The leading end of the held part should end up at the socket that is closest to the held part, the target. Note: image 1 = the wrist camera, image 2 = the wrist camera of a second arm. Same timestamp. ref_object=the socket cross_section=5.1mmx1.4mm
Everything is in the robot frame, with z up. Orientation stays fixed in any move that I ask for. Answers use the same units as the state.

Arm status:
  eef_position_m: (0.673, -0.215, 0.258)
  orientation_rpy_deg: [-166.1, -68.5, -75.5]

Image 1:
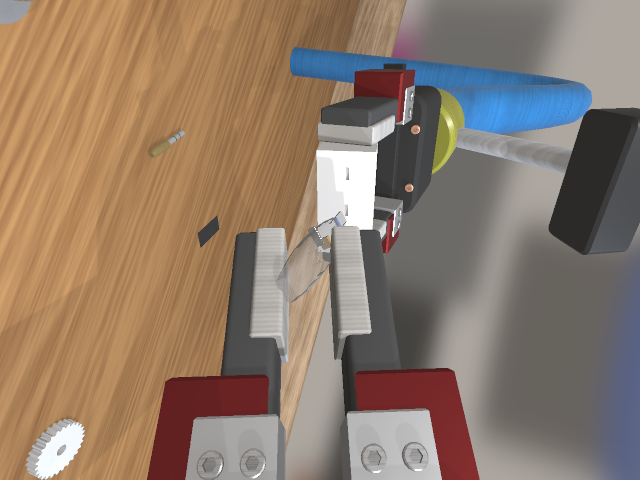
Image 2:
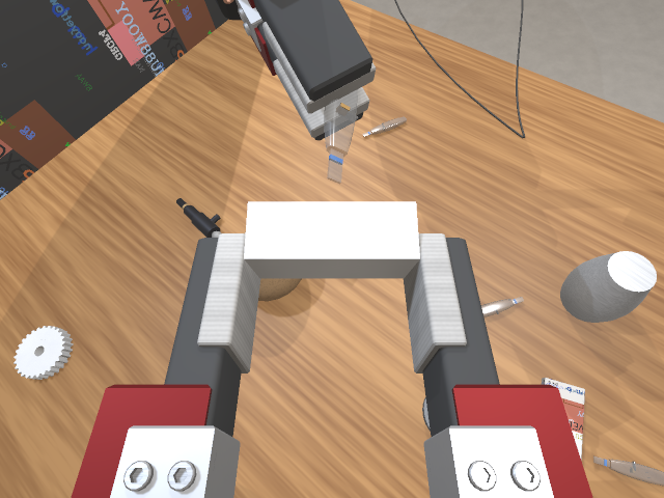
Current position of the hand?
(0.673, -0.215, 0.258)
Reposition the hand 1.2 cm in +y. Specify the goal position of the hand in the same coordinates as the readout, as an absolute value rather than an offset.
(0.673, -0.203, 0.258)
